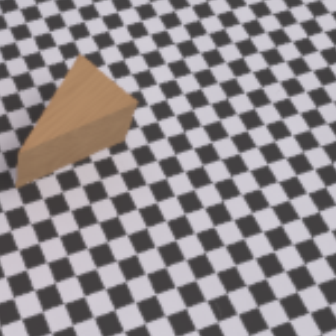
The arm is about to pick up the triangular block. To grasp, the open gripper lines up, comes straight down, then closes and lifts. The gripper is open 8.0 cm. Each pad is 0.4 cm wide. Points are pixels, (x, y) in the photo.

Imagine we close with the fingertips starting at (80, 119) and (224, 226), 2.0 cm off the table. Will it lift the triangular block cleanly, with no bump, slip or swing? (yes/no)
no
